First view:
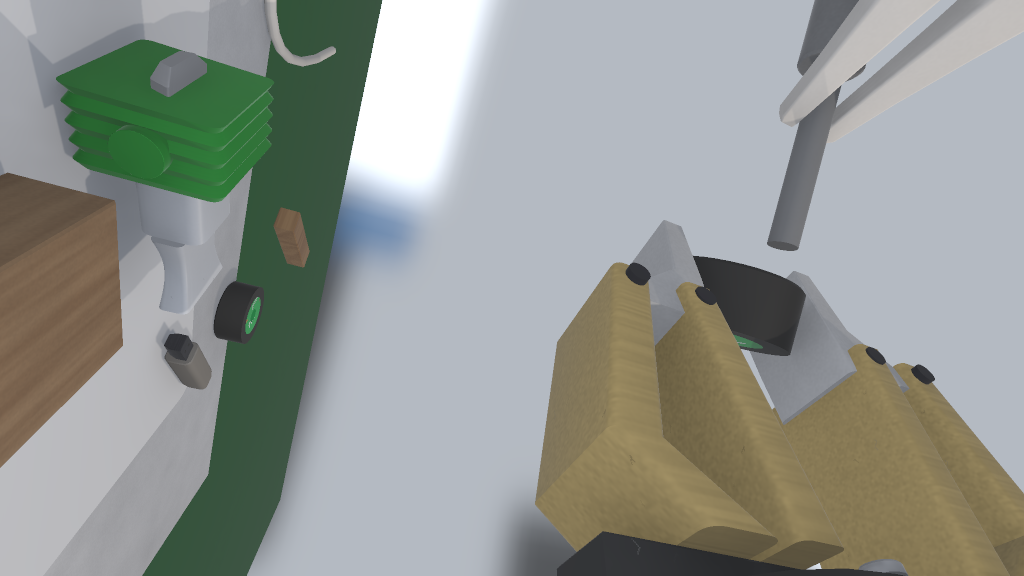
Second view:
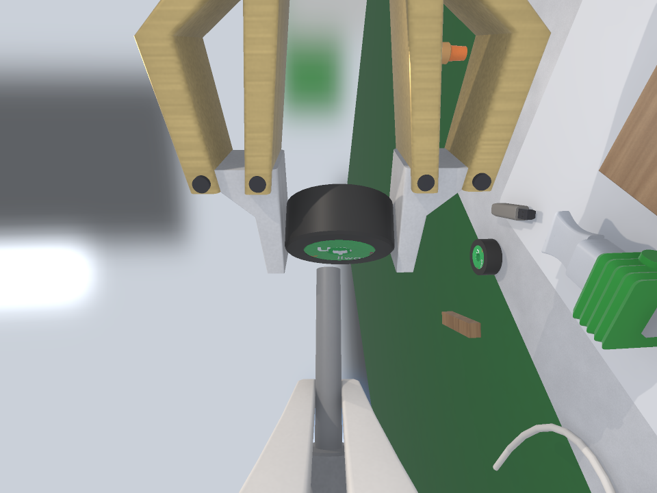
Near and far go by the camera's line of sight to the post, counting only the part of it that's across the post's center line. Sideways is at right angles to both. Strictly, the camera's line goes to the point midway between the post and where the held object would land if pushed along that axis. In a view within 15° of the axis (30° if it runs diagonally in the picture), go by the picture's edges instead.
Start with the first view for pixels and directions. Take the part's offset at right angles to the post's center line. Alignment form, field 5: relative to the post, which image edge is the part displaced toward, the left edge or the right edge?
Left edge

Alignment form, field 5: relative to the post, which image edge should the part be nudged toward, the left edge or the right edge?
Right edge

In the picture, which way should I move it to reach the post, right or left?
right

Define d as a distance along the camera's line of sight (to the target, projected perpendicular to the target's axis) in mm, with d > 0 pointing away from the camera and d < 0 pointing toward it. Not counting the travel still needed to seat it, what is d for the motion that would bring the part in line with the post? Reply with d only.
-6.4

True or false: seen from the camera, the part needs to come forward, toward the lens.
True
